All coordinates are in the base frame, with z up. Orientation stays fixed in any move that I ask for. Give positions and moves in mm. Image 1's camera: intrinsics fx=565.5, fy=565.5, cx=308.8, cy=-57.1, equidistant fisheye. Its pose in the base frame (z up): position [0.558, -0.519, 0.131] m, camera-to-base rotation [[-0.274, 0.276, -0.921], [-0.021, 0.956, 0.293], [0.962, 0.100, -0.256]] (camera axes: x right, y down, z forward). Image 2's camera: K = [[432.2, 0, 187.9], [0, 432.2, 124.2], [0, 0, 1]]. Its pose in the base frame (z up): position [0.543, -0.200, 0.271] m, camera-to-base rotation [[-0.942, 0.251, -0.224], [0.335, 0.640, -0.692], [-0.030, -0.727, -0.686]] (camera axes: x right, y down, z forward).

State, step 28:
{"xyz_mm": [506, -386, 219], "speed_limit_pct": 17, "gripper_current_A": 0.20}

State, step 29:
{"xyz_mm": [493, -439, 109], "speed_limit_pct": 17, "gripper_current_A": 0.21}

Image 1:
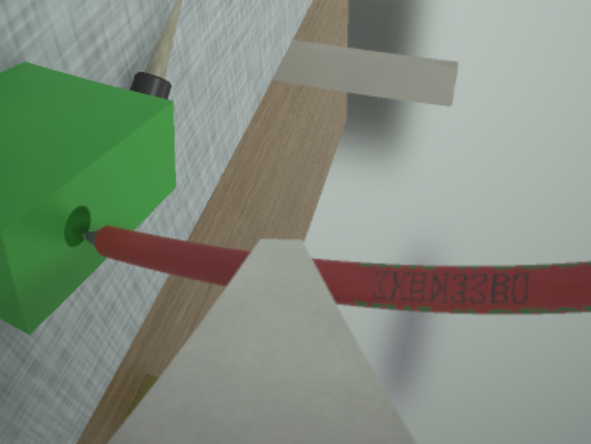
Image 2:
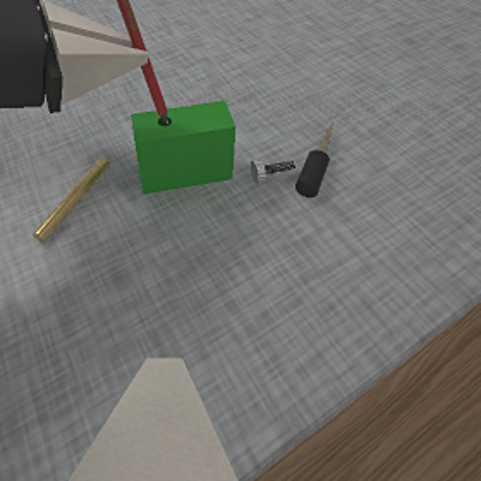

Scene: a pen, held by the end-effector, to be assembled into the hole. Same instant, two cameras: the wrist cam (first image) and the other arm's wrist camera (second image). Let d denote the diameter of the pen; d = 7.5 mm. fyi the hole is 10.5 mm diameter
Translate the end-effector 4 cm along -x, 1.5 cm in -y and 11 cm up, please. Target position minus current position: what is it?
[-40, -15, 110]

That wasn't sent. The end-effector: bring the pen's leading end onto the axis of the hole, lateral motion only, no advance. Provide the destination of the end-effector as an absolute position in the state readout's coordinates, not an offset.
[494, -442, 109]

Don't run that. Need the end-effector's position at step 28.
[506, -386, 219]
